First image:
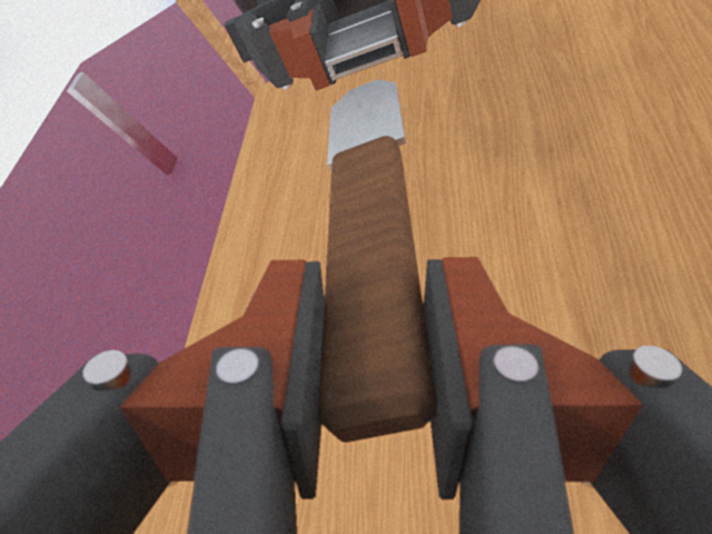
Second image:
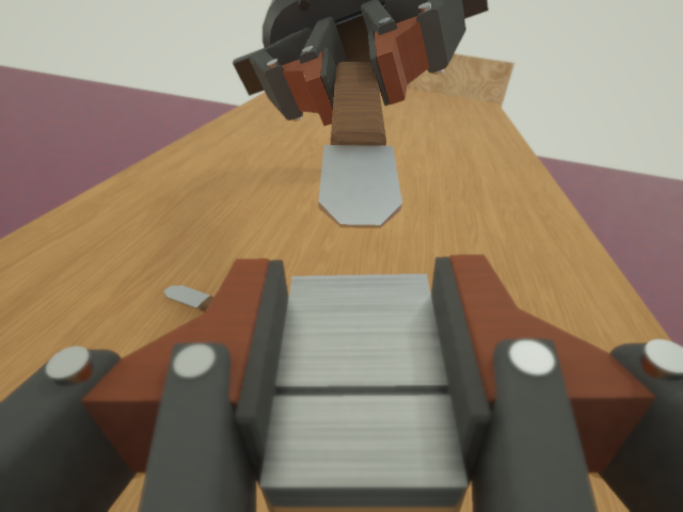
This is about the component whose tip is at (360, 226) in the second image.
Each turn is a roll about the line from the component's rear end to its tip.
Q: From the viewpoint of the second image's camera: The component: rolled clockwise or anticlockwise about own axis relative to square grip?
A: clockwise
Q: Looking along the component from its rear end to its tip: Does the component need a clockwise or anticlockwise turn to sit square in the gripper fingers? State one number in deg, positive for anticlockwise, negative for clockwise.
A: -20
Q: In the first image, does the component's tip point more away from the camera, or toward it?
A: away
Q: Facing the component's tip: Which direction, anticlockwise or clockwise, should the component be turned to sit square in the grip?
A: anticlockwise
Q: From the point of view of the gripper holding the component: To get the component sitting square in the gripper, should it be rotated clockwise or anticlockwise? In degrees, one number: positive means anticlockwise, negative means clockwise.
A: -20
